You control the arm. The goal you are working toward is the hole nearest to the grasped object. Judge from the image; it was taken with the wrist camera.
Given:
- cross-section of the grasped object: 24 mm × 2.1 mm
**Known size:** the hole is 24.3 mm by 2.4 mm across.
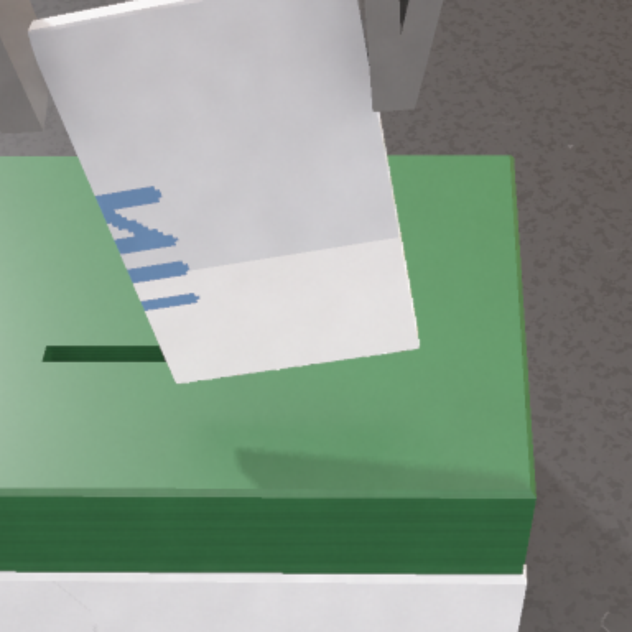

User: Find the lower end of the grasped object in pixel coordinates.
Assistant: (296, 361)
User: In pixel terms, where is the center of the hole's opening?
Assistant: (156, 353)
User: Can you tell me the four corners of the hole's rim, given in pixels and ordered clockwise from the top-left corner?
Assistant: (46, 345), (271, 345), (269, 362), (41, 362)
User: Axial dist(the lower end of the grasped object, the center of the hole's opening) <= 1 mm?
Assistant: No
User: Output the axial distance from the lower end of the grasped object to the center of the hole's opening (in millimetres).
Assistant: 6.2 mm
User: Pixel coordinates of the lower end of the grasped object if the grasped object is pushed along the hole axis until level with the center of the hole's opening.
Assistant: (303, 405)
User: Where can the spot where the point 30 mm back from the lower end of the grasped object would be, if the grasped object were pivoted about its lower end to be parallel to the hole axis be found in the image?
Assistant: (250, 48)
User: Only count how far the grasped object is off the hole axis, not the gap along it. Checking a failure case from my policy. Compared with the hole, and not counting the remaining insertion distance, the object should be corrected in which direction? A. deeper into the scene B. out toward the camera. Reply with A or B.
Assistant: A
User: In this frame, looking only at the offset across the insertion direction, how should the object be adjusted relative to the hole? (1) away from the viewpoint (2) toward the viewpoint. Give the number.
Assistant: 1
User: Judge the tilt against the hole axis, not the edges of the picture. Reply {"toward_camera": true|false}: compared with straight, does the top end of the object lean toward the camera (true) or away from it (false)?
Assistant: {"toward_camera": false}
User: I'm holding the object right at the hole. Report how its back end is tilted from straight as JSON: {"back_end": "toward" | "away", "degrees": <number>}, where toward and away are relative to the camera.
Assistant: {"back_end": "away", "degrees": 10}
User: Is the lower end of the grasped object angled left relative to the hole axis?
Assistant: No
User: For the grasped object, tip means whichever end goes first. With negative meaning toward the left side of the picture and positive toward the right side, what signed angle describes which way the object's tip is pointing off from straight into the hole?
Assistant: +6°
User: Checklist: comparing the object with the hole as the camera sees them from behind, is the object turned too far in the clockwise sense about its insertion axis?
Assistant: No
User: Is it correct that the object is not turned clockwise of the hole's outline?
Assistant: Yes
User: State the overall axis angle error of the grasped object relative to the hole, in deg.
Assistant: 11 deg
